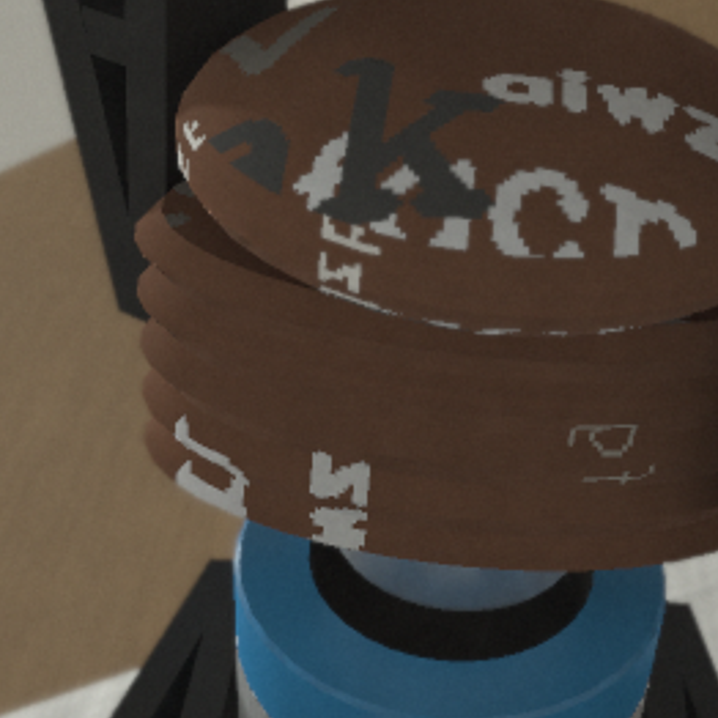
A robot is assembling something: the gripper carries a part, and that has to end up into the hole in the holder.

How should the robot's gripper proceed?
It's lined up and straight, so slide it straight in.
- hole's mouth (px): (452, 555)
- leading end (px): (455, 527)
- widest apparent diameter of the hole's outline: 285 px
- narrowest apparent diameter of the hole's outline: 194 px
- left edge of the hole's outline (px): (310, 542)
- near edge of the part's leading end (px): (448, 610)
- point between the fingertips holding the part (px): (470, 395)
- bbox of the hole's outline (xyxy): [308, 465, 593, 661]
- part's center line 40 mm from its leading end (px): (510, 47)
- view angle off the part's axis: 50.1°
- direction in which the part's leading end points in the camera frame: [-0.09, 0.82, 0.57]
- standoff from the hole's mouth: 2.8 mm
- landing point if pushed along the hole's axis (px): (453, 553)
